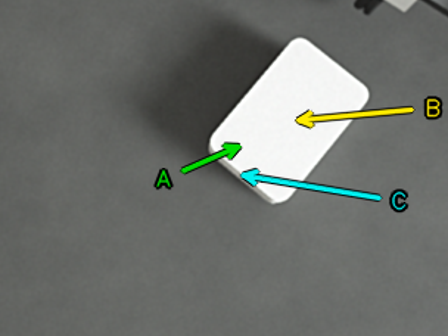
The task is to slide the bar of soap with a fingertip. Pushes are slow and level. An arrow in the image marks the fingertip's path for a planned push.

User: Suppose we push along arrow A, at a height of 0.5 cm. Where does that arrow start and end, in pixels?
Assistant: From (183, 170) to (238, 146)

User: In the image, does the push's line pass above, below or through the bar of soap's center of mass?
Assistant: Through it

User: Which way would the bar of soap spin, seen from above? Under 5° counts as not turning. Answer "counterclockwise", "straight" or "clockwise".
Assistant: straight
